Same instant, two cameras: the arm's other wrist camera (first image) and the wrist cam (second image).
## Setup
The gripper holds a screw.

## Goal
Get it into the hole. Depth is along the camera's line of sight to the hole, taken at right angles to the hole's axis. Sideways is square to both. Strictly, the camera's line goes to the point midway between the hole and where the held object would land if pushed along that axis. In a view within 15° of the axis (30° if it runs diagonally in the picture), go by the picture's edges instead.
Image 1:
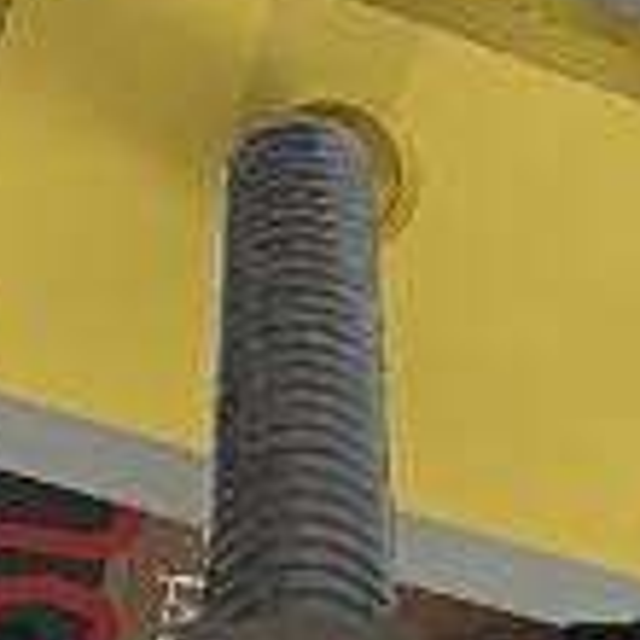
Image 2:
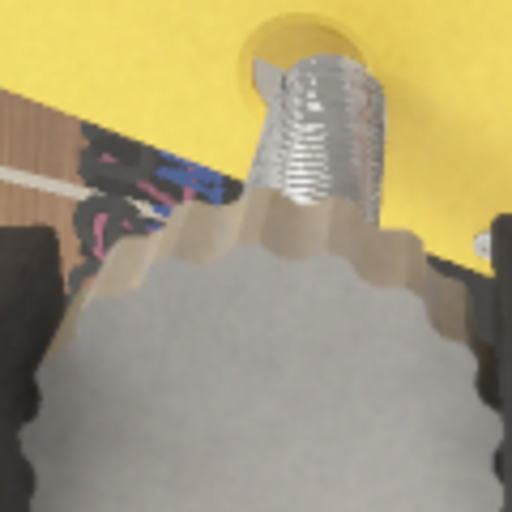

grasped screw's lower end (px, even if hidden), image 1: (299, 176)
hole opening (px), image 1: (325, 180)
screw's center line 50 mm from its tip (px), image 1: (299, 468)
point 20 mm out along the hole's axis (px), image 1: (357, 243)
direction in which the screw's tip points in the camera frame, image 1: [0.00, -0.52, 0.85]
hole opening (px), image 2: (309, 81)
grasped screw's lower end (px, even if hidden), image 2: (329, 107)
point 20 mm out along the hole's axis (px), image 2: (278, 153)
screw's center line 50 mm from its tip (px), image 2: (306, 235)
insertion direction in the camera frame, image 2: [0.12, -0.57, 0.81]
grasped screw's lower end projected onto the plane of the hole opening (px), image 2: (334, 94)
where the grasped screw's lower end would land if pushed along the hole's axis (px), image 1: (294, 165)
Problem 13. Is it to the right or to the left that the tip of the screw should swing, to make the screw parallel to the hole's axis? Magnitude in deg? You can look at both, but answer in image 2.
right, 3°
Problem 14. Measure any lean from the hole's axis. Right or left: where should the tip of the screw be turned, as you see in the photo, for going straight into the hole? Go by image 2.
right
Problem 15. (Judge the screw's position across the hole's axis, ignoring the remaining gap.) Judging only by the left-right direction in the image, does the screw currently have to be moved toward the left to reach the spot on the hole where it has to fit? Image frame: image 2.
Yes
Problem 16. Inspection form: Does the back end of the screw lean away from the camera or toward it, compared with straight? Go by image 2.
The back end leans 14° toward the camera.
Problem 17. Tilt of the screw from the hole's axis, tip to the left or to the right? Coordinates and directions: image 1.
right
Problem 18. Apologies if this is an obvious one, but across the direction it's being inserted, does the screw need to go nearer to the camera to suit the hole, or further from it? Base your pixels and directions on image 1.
further
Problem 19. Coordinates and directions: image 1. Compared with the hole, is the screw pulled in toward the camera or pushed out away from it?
Pulled in
